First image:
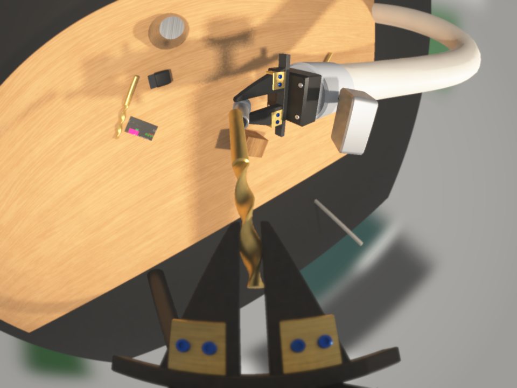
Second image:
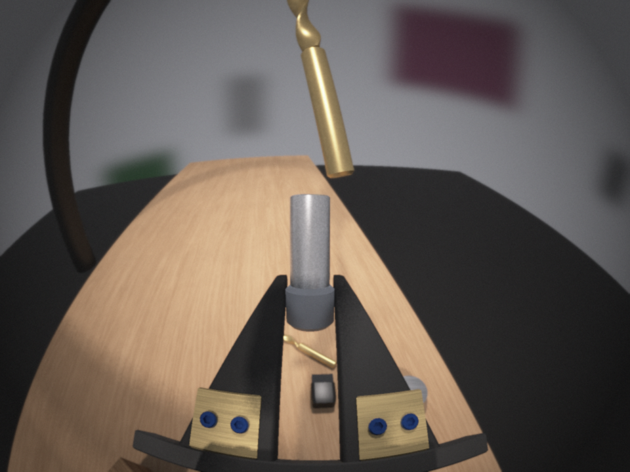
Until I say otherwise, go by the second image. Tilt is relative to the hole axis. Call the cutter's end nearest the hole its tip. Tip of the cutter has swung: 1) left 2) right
2

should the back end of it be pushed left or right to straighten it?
right

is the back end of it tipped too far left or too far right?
left

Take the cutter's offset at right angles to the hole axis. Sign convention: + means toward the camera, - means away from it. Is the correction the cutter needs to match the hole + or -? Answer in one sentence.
The correction is +.

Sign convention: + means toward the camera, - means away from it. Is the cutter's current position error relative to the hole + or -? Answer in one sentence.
The error is -.

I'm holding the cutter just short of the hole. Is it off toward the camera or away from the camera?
It's off away from the camera.

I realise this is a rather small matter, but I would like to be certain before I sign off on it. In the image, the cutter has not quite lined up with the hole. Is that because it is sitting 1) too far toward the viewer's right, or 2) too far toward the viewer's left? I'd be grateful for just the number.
1

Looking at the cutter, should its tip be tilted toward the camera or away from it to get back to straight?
toward
